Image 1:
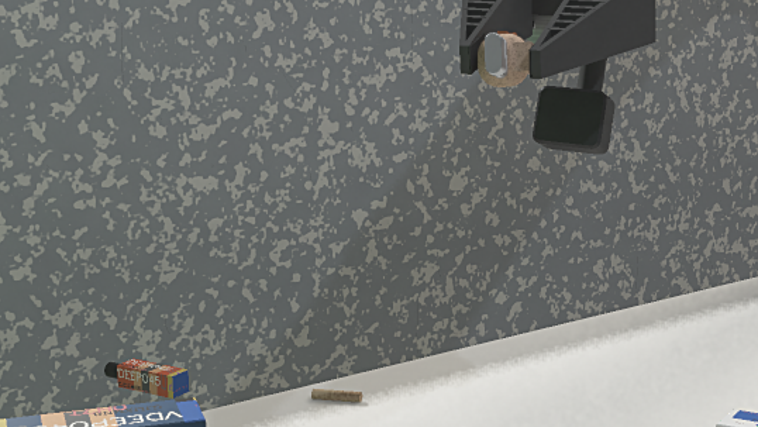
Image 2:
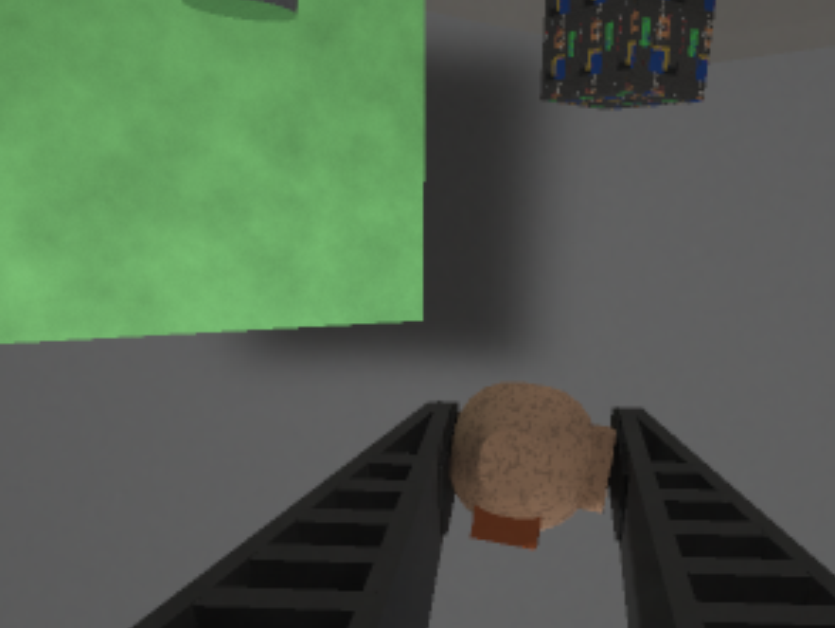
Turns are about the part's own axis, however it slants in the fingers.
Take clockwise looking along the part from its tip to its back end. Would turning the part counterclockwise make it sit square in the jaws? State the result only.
No
